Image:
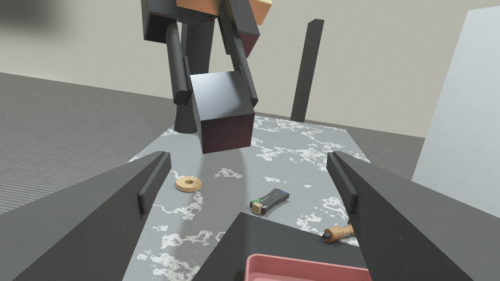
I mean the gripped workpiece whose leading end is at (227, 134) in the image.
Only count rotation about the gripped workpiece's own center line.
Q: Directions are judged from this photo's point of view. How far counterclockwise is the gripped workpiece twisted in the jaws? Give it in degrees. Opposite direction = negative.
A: 17.5
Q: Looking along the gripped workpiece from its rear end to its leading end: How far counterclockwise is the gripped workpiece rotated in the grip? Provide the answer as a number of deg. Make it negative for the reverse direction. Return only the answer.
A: -17.5
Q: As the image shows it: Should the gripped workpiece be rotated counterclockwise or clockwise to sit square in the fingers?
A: clockwise
